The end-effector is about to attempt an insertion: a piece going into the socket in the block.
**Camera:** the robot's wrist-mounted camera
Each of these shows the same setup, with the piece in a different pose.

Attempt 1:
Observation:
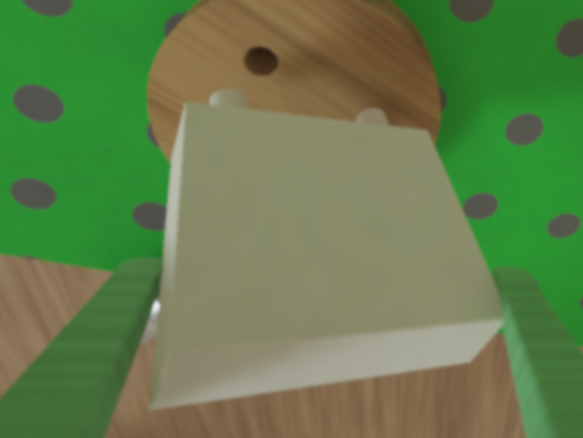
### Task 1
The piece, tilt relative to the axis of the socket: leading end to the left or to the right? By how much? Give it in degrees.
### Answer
Left, 14.2°
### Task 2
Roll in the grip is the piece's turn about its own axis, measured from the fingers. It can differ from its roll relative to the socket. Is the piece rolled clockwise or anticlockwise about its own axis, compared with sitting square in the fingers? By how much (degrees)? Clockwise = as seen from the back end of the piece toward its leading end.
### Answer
Clockwise, 15.4°
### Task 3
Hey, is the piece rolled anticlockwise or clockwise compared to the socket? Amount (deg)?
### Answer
Anticlockwise, 18.8°
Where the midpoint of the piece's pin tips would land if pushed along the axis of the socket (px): (306, 97)

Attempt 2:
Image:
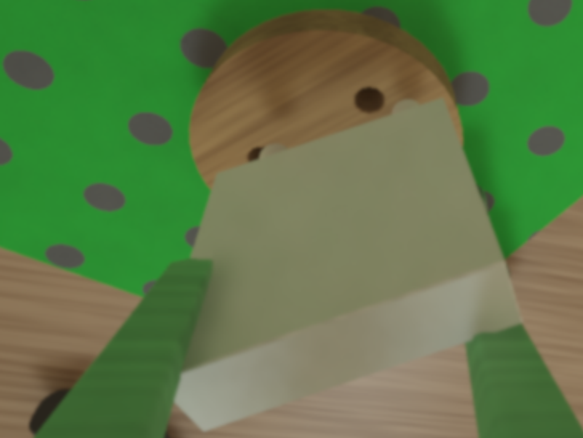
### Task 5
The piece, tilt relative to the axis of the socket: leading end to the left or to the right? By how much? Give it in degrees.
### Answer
Left, 4.4°
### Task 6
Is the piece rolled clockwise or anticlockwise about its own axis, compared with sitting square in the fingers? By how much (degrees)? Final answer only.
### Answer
Anticlockwise, 24.8°
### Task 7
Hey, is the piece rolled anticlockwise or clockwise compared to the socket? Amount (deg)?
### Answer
Clockwise, 14.7°
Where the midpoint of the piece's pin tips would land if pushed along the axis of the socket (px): (343, 119)

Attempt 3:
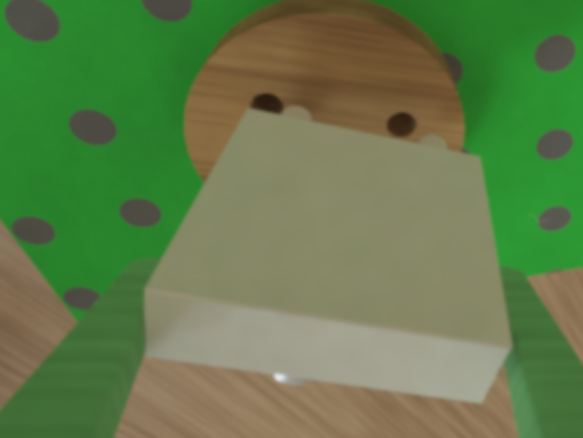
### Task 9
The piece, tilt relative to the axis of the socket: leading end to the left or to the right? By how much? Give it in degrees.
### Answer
Right, 5.2°
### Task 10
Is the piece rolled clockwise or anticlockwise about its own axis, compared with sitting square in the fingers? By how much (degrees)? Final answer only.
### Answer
Clockwise, 5.9°
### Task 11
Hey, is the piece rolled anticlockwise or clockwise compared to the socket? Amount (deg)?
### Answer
Clockwise, 1.6°
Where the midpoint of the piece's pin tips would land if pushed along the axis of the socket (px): (365, 121)
